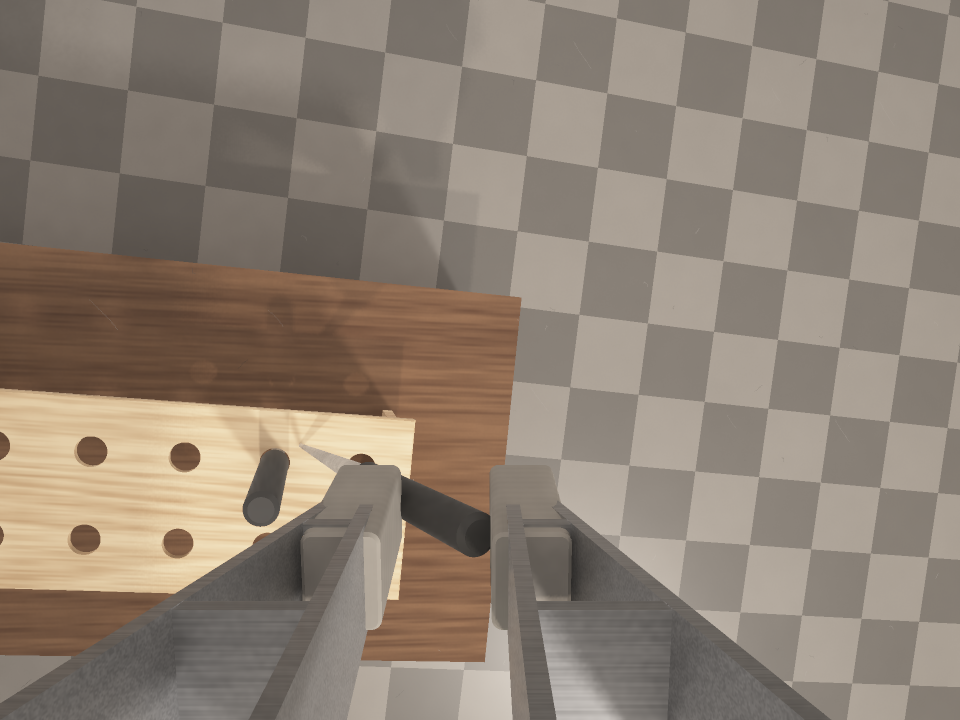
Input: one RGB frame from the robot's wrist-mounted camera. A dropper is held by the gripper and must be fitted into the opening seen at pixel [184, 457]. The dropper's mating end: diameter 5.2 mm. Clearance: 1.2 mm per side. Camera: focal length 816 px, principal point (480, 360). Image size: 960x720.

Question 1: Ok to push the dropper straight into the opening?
Not yet. Swing the dropper's back end 18° to the left, pivoting on its leading end. Move the dropper 28.4 mm to the left and 2.1 mm toward the bottom of the picture. Then guide it straight in.
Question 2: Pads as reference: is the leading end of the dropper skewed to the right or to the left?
Left
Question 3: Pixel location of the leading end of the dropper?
(300, 445)
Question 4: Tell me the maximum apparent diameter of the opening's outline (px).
32
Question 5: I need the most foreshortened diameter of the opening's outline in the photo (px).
30
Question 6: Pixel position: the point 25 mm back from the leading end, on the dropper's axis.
(332, 461)
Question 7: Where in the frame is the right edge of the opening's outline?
(200, 456)
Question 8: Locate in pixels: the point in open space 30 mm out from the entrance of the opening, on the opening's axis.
(161, 483)
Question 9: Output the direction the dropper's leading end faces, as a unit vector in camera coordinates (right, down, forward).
[-0.49, -0.06, 0.87]
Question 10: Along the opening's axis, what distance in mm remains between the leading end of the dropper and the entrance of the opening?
Unclear from nearly end-on: about 0 to 12 mm. A side view would settle it.
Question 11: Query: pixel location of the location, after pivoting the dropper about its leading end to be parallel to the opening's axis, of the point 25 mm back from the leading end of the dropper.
(298, 464)
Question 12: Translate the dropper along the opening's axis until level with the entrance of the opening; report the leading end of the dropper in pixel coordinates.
(300, 445)
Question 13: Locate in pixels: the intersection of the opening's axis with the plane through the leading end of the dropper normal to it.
(184, 457)
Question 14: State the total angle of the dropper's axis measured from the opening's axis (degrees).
18
